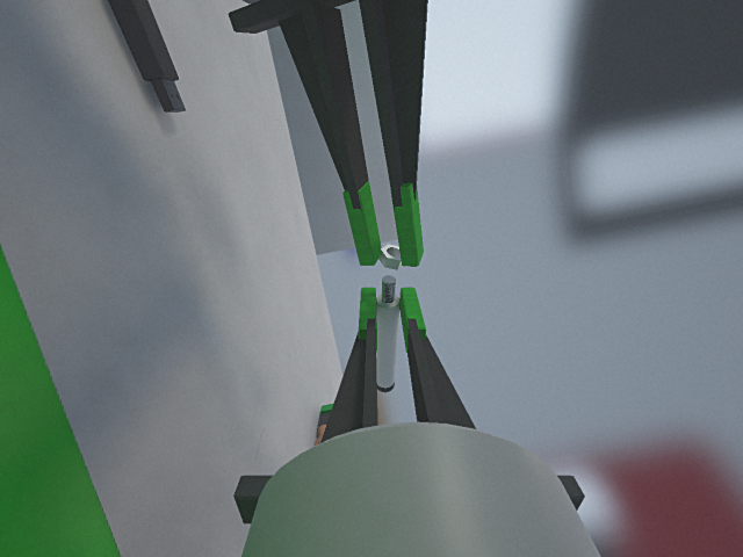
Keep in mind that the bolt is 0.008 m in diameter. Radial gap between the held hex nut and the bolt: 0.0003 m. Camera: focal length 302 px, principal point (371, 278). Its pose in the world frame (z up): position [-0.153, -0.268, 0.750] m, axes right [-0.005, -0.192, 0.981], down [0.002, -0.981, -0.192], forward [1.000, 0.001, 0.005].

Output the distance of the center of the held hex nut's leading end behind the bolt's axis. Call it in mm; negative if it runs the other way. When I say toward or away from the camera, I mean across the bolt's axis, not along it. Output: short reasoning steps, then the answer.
Leading end at (391, 261), bolt at (388, 279)
Gap along the axis ≈ 9.2 mm
Pushed straight on, it lands at (390, 275)
Its miss has a component of 3.6 px away from the viewer
Scale that way ≈ 1.05 px/mm
Offset = 3.6 / 1.05 = 3.4 mm
Answer: 3.4
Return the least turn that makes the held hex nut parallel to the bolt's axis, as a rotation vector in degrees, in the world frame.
[-10, -6, -5]
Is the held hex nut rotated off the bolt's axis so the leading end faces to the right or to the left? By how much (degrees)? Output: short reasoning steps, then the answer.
Leading end at (391, 261)
10 mm back along its center line: (395, 247)
If it were straight, that would be at (391, 246)
The difference has a component of 4.0 px to the right
At about 1.89 px/mm, that's 4.0 / 1.89 = 2.1 mm
Its back end leans asin(2.1 / 10) = 12° that way, so its leading end points to the left
Answer: 12° left
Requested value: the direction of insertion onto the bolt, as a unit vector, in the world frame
[0.60, -0.79, -0.15]
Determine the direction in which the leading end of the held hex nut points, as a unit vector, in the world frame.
[0.64, -0.69, -0.34]
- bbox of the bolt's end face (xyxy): [382, 275, 395, 283]
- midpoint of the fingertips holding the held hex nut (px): (391, 258)
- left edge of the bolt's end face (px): (382, 278)
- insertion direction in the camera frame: [0.00, 0.80, 0.60]
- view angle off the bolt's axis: 53°
